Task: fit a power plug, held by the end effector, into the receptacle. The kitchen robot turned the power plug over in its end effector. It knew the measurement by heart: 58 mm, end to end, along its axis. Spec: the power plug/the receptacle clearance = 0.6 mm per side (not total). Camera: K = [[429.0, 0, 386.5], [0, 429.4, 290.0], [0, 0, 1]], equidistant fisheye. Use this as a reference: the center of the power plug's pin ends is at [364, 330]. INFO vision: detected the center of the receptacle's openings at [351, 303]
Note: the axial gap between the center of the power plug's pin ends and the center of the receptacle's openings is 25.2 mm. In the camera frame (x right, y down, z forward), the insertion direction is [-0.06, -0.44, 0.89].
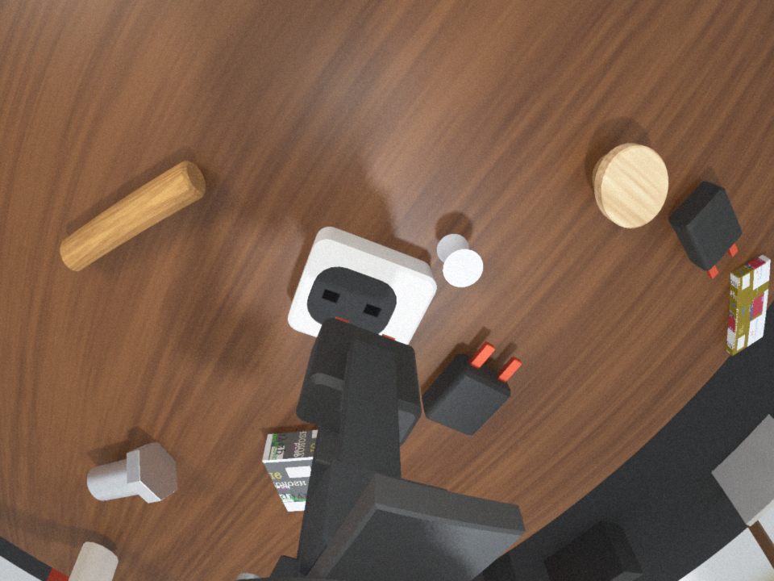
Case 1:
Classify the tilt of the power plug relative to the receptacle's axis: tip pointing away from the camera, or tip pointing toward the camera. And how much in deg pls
away, 2°
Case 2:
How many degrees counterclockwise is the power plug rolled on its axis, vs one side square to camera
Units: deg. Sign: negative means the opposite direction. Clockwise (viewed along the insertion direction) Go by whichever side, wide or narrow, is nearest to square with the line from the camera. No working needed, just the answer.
-18
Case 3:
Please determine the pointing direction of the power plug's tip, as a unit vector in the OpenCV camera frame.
[-0.01, -0.41, 0.91]
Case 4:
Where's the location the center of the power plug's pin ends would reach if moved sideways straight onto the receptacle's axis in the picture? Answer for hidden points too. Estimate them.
[350, 330]
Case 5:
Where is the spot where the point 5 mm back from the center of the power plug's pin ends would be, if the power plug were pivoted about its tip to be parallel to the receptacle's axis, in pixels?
[364, 336]
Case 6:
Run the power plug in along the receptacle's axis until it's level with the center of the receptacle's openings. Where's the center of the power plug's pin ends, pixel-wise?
[363, 303]
